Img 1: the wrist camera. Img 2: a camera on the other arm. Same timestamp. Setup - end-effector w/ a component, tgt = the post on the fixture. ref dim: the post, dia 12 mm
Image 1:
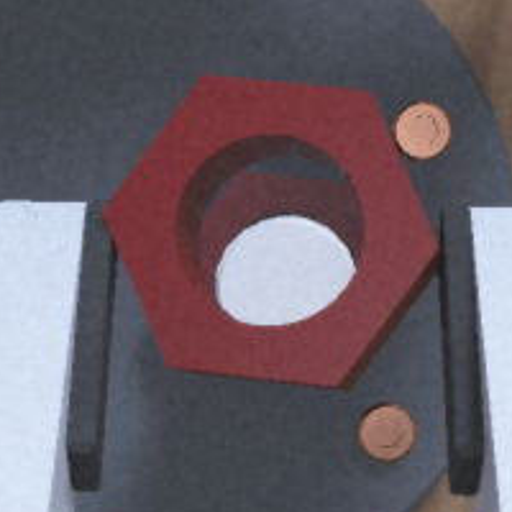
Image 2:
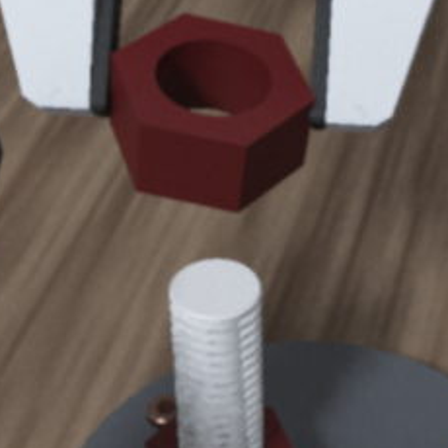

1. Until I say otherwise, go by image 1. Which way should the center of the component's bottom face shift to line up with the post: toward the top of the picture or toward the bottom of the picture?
down

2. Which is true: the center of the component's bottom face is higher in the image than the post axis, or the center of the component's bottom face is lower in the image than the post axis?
higher

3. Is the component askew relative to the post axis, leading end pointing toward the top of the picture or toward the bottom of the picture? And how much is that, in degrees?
down, 7°

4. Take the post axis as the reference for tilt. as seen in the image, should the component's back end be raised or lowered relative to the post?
it should be lowered.

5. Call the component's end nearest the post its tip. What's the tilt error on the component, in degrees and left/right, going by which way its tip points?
7° right

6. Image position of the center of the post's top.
[286, 289]

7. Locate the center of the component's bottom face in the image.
[286, 245]

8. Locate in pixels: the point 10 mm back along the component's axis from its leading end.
[269, 229]

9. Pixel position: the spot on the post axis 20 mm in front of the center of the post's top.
[288, 300]

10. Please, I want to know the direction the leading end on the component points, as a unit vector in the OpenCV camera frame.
[0.11, 0.02, 0.99]

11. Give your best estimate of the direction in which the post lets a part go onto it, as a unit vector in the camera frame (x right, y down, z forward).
[0.00, -0.09, 1.00]

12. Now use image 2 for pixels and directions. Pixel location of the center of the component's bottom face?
[206, 146]

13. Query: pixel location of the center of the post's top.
[215, 287]

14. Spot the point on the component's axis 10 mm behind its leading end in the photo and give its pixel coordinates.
[213, 77]

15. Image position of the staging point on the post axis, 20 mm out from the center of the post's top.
[211, 159]

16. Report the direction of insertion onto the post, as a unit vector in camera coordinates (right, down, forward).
[-0.07, 0.76, 0.64]

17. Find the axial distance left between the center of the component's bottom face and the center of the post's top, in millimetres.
25 mm

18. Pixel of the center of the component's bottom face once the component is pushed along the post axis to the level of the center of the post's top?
[213, 308]

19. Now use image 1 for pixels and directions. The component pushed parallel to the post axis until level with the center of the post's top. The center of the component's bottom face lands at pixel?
[285, 239]

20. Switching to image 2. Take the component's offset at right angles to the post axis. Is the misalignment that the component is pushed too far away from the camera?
No

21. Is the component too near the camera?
Yes
